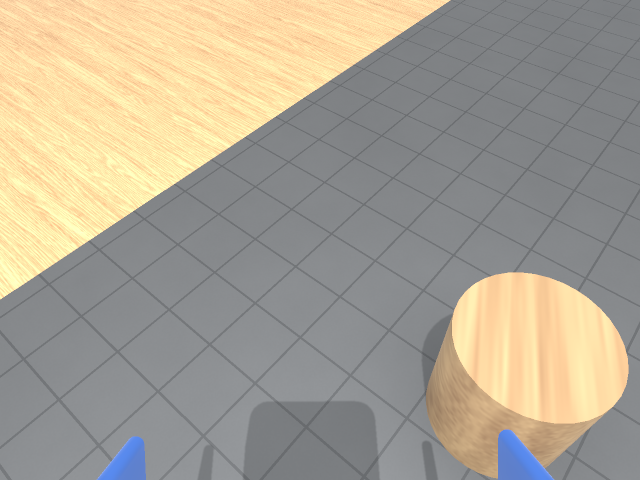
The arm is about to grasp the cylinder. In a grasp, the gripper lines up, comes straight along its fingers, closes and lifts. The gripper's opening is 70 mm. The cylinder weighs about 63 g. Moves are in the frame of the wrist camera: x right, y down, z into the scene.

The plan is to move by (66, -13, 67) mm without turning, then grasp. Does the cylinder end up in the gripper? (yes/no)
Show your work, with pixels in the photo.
Open fingertips: (414, 340) and (623, 336)
Their height above the table: 38 mm
Way in: clear.
The fingers overlap it by 28 mm from their tips.
Width at the pads: 50 mm
Once gripped, the pads press on it head-on.
Weight: about 63 g
Center of mass: (512, 377)
The pads can hold that.
Answer: yes
